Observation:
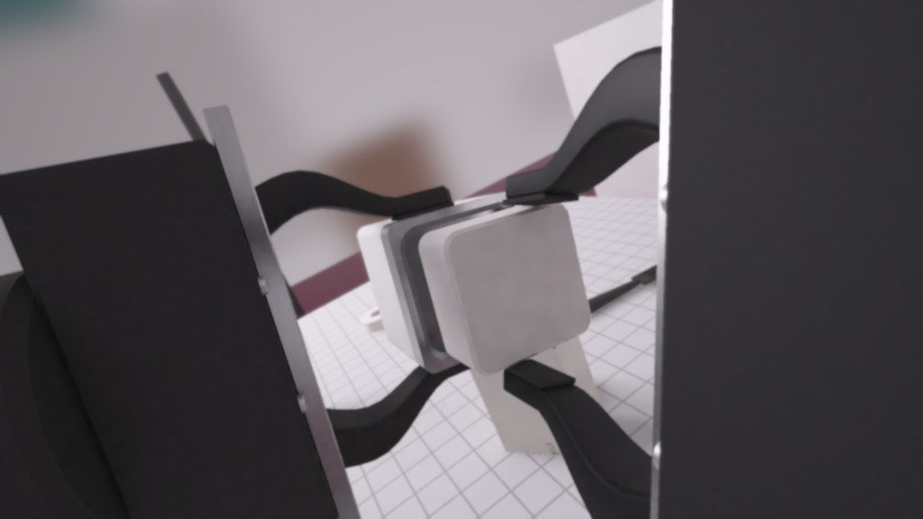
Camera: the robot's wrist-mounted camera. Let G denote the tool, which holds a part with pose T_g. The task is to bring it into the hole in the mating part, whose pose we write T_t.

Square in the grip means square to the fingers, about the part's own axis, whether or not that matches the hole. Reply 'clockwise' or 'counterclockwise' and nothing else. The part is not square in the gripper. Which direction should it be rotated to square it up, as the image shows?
clockwise
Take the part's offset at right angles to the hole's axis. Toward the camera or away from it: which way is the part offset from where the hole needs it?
Toward
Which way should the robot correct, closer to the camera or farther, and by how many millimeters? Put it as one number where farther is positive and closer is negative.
+0.7 mm
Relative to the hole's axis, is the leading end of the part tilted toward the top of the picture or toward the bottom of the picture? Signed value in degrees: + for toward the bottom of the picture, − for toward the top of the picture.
0
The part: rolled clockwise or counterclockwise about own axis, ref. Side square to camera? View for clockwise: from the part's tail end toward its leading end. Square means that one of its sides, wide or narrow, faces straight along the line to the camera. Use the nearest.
Counterclockwise
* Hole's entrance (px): [476, 278]
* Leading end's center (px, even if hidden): [488, 280]
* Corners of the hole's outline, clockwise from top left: [402, 235], [513, 203], [540, 316], [436, 359]
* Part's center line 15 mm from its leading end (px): [514, 284]
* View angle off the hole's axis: 27 degrees
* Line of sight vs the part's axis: 28 degrees
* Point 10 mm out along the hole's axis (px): [491, 281]
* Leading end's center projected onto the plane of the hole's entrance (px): [474, 277]
